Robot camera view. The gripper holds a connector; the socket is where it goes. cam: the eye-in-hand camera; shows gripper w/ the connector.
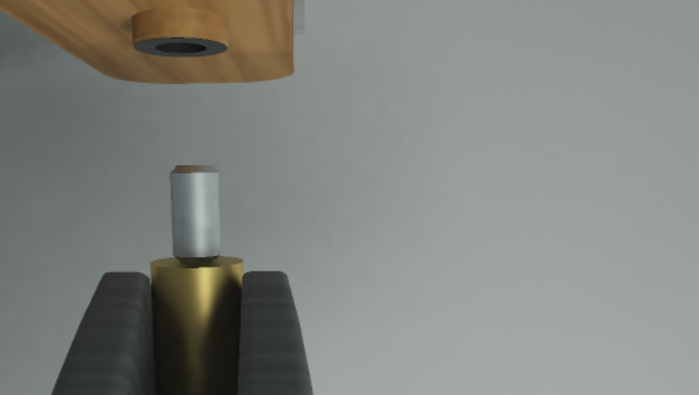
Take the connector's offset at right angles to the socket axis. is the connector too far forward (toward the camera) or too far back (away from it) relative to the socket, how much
too far forward, 5.5 mm
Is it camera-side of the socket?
Yes.
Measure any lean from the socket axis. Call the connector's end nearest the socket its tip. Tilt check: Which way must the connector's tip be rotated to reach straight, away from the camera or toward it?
The tip must be rotated 3° away from the camera.
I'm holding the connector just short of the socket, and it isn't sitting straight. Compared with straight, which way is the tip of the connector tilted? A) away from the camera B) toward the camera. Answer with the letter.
B
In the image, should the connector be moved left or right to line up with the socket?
Left
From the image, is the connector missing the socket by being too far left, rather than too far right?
No
